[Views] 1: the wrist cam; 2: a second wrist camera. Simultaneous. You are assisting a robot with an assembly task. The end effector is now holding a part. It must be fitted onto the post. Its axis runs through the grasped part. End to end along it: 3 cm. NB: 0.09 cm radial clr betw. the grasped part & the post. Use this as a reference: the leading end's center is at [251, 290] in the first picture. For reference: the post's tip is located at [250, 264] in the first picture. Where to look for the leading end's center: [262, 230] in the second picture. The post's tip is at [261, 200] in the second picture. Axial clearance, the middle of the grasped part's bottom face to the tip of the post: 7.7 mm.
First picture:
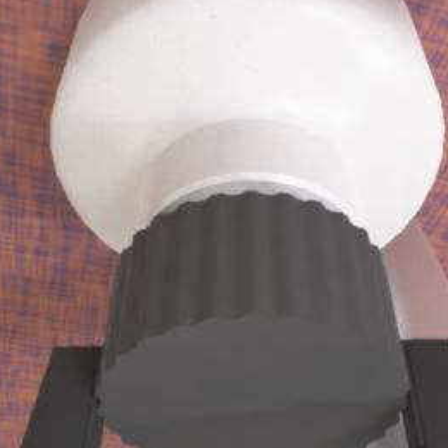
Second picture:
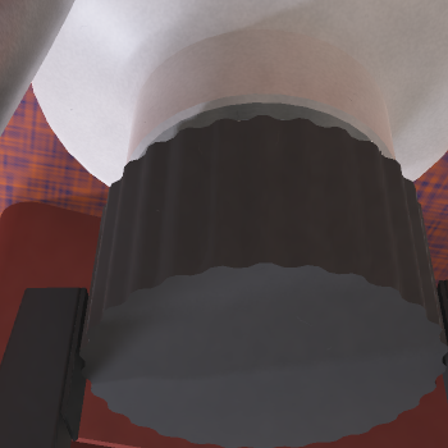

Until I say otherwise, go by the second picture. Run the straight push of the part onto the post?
Yes. It's lined up and straight, so push it straight on.
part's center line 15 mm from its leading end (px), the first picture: [252, 346]
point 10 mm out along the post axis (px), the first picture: [251, 298]
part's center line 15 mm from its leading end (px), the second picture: [263, 297]
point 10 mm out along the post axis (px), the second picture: [262, 240]
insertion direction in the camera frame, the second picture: [-0.02, -0.73, 0.68]
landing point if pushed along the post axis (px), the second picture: [262, 200]
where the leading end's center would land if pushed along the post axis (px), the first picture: [250, 264]
